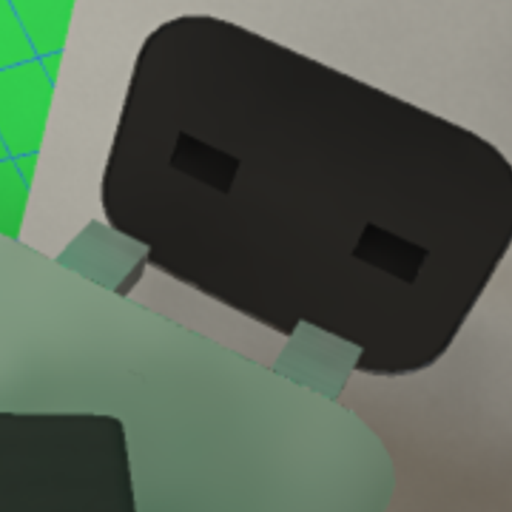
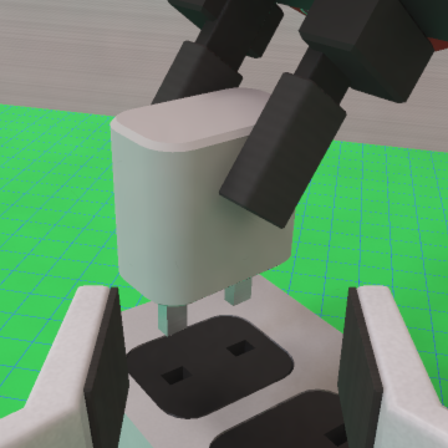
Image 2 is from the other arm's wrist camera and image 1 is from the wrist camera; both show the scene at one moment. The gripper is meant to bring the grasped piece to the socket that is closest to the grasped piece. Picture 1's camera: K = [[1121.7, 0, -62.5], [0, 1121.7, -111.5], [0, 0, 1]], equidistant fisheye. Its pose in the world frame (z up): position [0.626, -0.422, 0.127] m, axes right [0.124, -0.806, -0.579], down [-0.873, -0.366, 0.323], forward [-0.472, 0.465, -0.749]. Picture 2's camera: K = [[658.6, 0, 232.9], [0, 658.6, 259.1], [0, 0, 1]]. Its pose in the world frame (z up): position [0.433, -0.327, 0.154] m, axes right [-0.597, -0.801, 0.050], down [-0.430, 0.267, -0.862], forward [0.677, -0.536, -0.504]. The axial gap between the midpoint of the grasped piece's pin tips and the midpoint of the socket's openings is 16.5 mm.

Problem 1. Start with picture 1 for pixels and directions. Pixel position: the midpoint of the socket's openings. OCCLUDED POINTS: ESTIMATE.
(296, 208)

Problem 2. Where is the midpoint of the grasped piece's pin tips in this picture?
(221, 294)

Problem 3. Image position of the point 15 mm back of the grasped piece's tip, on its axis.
(144, 398)

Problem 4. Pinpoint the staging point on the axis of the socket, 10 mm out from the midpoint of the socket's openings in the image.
(261, 264)

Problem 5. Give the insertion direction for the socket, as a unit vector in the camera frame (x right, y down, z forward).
[0.58, -0.32, 0.75]

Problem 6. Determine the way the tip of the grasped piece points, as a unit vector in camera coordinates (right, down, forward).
[0.60, -0.33, 0.73]

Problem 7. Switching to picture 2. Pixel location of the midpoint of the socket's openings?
(209, 361)

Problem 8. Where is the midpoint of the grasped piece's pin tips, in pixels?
(206, 314)

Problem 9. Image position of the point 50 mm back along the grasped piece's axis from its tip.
(210, 138)

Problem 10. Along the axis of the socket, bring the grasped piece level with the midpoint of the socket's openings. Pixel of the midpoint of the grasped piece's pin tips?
(204, 362)

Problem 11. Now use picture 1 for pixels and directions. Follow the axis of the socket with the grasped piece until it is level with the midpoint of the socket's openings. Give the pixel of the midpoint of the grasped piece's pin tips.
(284, 199)

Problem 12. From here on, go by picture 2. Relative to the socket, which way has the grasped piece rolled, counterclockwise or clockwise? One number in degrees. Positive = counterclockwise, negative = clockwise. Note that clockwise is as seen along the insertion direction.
3

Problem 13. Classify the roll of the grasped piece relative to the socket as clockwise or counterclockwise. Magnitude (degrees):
Counterclockwise, 3°

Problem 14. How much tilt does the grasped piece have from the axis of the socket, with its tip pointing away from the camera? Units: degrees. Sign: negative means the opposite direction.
1

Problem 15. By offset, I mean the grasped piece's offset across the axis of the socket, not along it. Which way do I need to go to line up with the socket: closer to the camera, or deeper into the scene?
Deeper into the scene.

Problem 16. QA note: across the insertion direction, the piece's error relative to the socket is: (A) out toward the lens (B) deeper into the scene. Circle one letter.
A

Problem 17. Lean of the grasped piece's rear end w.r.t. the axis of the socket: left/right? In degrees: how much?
Left, 1°

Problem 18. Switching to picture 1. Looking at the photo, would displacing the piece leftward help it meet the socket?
No
